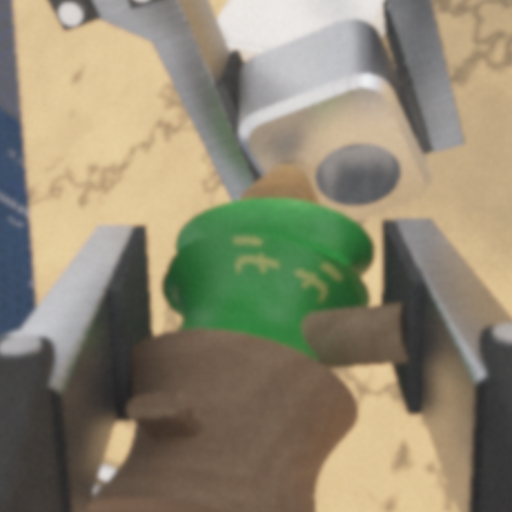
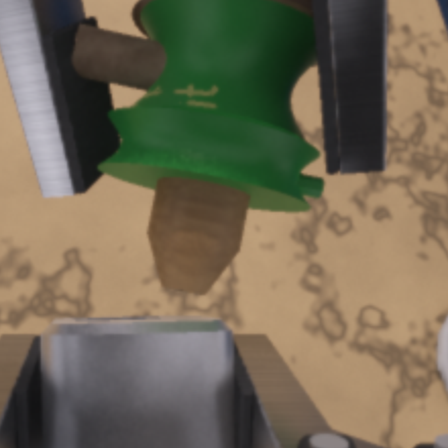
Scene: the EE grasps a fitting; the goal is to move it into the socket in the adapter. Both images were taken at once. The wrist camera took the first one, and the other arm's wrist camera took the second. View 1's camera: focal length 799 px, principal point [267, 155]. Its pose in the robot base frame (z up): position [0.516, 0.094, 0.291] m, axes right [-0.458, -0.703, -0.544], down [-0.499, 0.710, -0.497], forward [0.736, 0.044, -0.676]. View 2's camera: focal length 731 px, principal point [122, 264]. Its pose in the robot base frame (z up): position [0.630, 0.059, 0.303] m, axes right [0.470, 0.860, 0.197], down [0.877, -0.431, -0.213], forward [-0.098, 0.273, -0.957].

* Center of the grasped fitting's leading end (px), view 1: [288, 178]
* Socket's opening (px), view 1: [358, 175]
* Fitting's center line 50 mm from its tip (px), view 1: [234, 417]
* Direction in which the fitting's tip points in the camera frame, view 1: [0.18, -0.71, 0.68]
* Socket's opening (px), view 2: [116, 318]
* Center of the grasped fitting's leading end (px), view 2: [183, 291]
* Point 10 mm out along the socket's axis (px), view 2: [115, 265]
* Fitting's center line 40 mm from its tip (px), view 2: [227, 69]
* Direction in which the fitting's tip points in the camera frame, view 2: [-0.20, 0.98, -0.04]
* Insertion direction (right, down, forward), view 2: [0.02, 1.00, -0.04]
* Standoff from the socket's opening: 4.8 mm
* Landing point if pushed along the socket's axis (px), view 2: [183, 318]
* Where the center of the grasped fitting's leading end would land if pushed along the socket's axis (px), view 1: [288, 161]
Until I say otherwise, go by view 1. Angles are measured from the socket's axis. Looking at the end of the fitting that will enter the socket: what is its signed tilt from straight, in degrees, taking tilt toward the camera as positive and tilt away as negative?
3°
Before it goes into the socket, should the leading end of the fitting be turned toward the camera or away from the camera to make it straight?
away
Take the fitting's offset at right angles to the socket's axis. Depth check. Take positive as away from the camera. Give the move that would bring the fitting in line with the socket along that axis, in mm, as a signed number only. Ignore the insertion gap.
+5.8
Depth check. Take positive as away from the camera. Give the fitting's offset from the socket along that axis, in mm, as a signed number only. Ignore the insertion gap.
-5.8
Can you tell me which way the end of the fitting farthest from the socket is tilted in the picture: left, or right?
Left
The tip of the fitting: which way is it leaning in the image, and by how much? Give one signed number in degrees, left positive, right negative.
-12°
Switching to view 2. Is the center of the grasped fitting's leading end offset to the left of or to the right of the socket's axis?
Right
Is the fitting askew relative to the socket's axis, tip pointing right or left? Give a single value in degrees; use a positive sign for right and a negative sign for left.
-13
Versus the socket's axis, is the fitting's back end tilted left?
No
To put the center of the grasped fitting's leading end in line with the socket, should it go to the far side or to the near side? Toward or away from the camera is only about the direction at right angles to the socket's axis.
Far side
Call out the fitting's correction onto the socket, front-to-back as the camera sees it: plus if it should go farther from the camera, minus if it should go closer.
+8.7 mm
